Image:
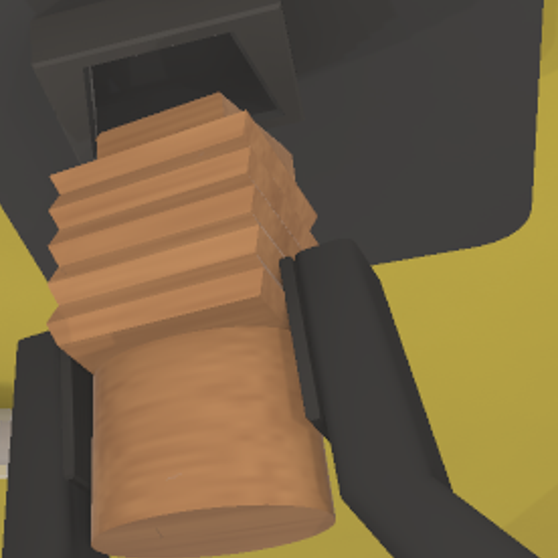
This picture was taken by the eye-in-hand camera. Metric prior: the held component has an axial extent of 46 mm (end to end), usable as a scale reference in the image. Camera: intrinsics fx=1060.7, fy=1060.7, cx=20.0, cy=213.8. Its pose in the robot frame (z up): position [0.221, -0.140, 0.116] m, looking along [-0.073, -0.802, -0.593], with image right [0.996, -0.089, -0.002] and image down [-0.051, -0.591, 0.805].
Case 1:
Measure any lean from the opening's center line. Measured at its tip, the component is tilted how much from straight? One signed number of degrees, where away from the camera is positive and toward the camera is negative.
-1.8°
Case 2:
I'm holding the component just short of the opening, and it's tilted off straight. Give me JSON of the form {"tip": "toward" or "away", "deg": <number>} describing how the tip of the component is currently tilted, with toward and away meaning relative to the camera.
{"tip": "toward", "deg": 1.8}
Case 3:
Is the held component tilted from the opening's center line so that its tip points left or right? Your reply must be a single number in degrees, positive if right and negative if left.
2.2
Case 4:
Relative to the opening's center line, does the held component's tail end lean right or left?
Left
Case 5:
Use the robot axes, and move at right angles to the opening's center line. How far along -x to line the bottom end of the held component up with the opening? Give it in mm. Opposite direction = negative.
1.0
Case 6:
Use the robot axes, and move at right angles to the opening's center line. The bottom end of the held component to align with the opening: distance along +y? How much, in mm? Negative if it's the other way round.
5.2
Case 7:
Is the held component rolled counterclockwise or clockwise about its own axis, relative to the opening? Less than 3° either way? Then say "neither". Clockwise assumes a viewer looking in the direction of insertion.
Counterclockwise
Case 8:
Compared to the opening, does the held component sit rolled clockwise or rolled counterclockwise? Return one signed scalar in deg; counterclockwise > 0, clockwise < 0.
12.2
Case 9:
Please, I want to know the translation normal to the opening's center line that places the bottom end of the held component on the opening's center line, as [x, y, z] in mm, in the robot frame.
[-1.0, 5.2, 0.0]
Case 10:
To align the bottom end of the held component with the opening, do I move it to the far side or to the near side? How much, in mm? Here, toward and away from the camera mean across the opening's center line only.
5.3 mm to the near side
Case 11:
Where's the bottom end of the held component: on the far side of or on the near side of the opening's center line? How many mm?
5.3 mm to the far side
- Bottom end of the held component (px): [182, 144]
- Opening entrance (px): [172, 95]
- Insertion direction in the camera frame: [0.00, -0.81, 0.59]
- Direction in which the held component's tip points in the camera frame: [0.03, -0.83, 0.56]
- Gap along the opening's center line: 3.0 mm
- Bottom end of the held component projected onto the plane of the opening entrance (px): [180, 124]
